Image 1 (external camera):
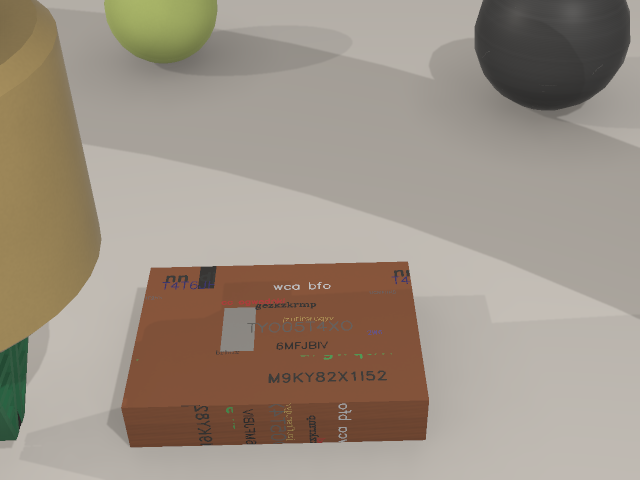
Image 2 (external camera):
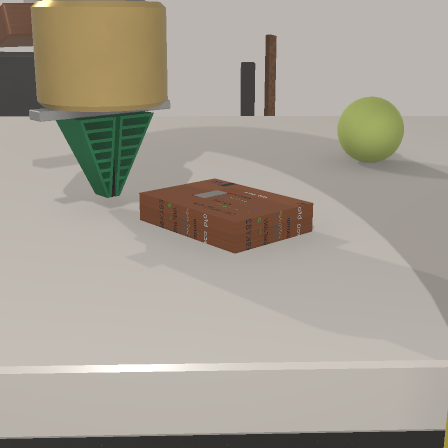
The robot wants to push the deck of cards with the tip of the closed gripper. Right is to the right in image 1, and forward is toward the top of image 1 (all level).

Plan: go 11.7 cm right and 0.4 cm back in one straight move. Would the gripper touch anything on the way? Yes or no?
Yes
